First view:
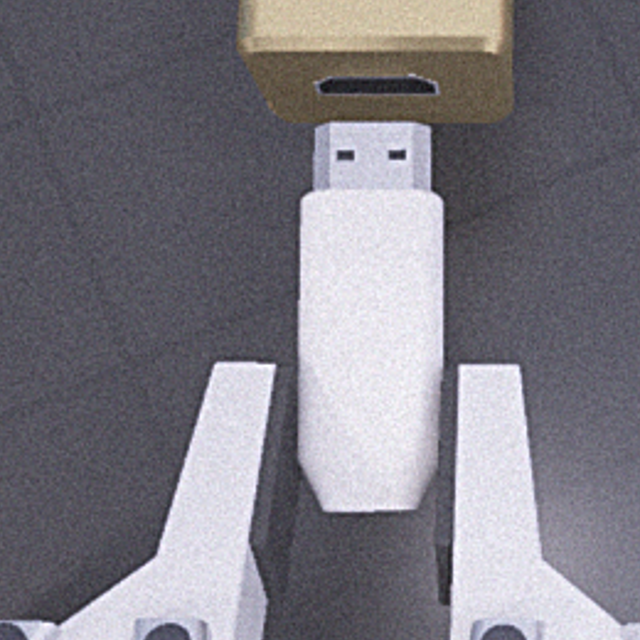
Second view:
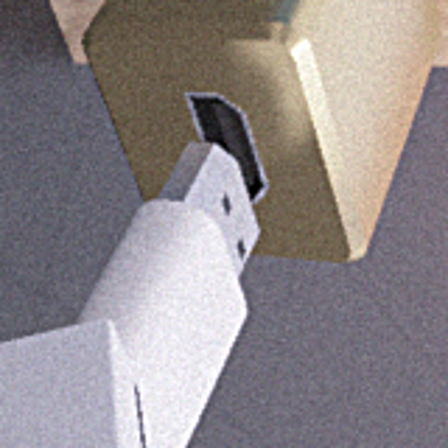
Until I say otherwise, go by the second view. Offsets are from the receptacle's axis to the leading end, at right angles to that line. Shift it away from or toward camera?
Away

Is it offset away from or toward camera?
Toward

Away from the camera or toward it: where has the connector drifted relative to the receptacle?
Toward it

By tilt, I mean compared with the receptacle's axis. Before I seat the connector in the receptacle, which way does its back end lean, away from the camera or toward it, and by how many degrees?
Away from the camera, by 2 degrees.

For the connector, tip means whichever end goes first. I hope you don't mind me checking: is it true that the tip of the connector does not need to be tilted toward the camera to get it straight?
Yes

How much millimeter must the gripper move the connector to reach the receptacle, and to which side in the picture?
2 mm to the left

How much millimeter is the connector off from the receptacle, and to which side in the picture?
2 mm to the right

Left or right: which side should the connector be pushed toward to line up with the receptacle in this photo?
left
